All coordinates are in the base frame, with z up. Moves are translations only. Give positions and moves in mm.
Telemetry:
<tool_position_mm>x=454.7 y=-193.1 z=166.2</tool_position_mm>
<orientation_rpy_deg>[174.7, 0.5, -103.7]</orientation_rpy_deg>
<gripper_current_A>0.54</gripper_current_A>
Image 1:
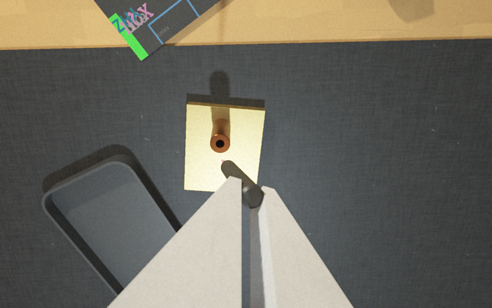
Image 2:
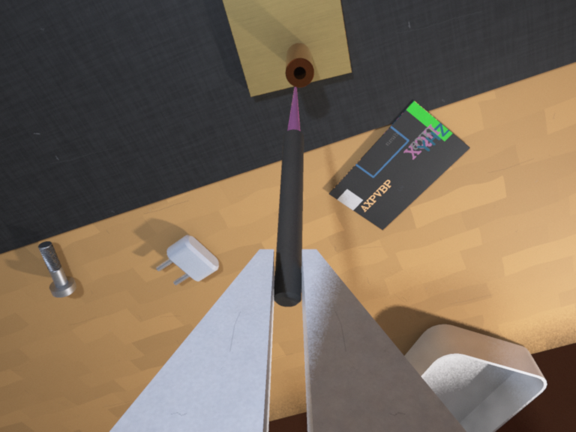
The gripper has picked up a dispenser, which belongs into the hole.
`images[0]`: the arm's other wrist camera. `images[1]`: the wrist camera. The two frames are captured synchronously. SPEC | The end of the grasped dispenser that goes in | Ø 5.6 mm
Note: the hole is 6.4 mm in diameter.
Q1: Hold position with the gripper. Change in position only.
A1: x=0.0 y=0.0 z=0.0
